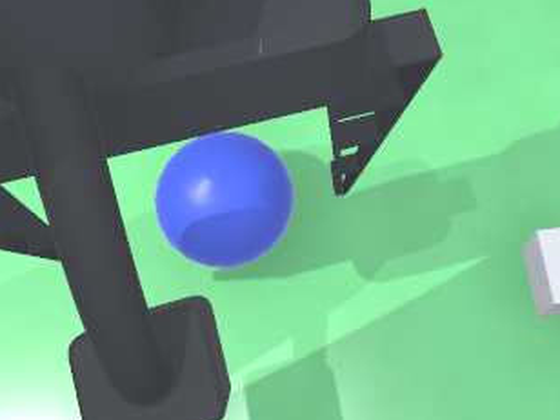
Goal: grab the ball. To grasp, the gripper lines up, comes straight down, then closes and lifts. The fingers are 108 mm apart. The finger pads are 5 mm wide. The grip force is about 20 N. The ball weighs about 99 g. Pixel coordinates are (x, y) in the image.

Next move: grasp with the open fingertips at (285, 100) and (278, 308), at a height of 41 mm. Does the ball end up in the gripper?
No
